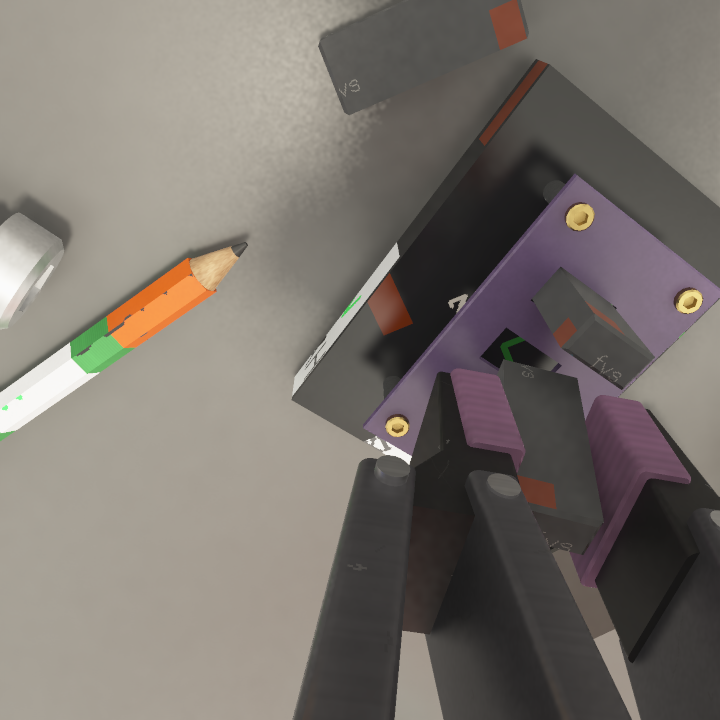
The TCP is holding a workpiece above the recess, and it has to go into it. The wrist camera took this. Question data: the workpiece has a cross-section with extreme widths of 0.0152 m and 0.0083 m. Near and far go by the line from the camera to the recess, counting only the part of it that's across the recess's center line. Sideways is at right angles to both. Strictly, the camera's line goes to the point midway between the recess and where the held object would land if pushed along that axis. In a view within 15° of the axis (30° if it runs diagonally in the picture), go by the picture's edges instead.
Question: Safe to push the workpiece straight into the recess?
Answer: No. Tilt the workpiece's rear end 11.0° to the right, pivoting on its leading end. Roll it 23.4° clockwise, as seen from its rear end. Shift the workpiece 0.6 mm to the left and 0.7 mm toward the viewer. Then guide it straight in.

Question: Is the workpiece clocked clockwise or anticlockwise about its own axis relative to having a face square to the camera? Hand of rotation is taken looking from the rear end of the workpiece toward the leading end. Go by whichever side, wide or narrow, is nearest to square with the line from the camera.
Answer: Clockwise

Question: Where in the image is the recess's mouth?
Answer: (520, 361)

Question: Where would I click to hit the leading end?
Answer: (532, 382)

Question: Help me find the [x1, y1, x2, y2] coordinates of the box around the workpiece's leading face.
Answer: [495, 361, 571, 403]

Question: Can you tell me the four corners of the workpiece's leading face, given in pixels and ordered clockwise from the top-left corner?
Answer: (505, 361), (571, 377), (559, 403), (495, 386)

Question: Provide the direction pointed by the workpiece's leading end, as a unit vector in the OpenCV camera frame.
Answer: [0.15, -0.57, 0.81]

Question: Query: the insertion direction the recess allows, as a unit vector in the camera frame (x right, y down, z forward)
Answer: [-0.01, -0.48, 0.88]

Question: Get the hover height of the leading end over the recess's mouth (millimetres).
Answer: 8.1 mm

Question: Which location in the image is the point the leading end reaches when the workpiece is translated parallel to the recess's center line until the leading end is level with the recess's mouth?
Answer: (524, 363)
